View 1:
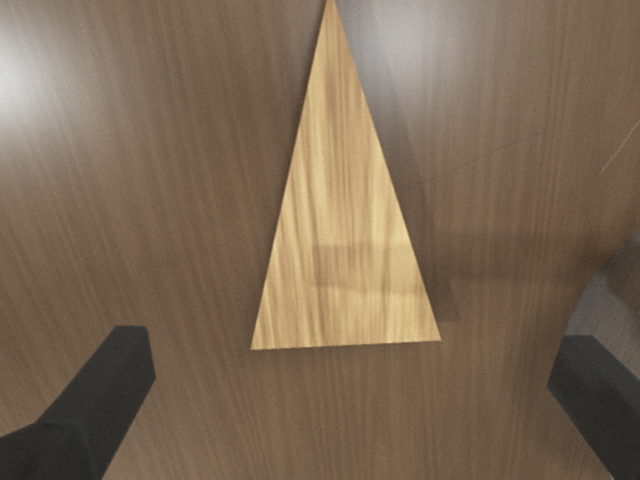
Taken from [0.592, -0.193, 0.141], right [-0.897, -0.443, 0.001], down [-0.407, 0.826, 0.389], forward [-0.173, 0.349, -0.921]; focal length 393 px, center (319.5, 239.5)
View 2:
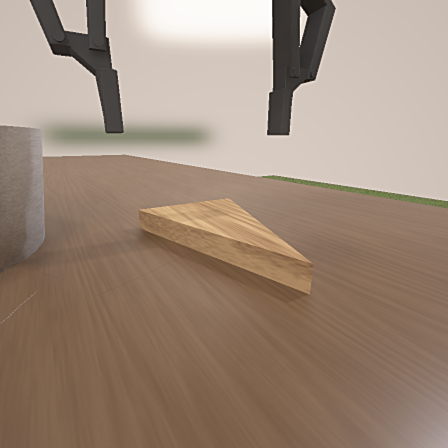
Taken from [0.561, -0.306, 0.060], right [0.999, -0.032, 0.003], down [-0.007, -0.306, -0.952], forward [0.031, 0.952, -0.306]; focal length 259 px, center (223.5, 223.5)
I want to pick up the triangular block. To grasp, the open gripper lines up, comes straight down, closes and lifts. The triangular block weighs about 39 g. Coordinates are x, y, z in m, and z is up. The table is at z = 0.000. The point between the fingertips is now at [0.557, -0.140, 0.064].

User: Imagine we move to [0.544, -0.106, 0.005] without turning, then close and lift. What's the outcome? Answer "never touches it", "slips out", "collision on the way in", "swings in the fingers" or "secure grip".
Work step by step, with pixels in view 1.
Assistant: Open fingertips: [214, 330] and [447, 335]
Their height above the table: 0.005 m
Way in: clear.
The fingers overlap it by 0.009 m from their tips.
Width at the pads: 0.075 m
Once gripped, the pads press on it head-on.
Weight: about 39 g
Center of mass: [340, 244], 0.039 m horizontally from the middle of where it's gripped
The pads can hold that.
Answer: secure grip

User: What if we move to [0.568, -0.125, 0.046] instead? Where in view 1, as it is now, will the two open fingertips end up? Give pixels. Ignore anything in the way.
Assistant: [124, 334] and [456, 341]

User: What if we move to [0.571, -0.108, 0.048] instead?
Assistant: [96, 377] and [420, 383]

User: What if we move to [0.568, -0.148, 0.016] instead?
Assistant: [183, 233] and [465, 240]

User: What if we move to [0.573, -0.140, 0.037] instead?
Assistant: [134, 273] and [460, 281]

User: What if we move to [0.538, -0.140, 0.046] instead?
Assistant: [238, 336] and [570, 343]

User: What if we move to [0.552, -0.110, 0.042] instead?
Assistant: [165, 380] and [467, 386]
